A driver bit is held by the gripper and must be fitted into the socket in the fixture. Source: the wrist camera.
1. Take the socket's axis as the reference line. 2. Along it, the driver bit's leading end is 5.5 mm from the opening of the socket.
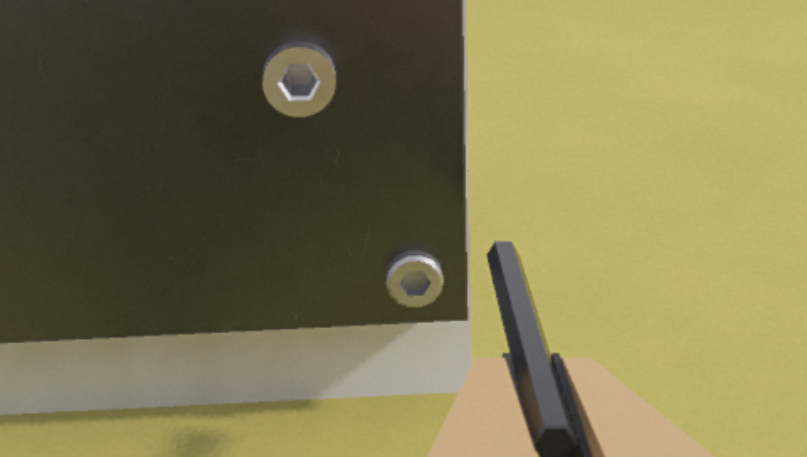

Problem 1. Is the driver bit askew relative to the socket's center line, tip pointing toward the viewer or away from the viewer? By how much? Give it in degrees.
Away, 8°

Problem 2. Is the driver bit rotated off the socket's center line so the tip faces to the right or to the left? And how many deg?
Right, 2°

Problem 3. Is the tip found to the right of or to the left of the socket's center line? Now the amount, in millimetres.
Right, 16.2 mm

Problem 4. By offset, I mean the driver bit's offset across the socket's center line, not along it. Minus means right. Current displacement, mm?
-16.2 mm

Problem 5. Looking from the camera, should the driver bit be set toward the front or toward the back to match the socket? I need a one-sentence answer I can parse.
It should be set toward the front.

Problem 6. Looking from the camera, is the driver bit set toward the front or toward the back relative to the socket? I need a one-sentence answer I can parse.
It is set toward the back.
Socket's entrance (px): (299, 82)
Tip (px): (502, 254)
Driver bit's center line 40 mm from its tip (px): (548, 421)
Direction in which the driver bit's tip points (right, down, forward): [0.03, -0.19, 0.98]
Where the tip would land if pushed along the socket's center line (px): (495, 231)
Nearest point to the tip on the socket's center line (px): (299, 100)
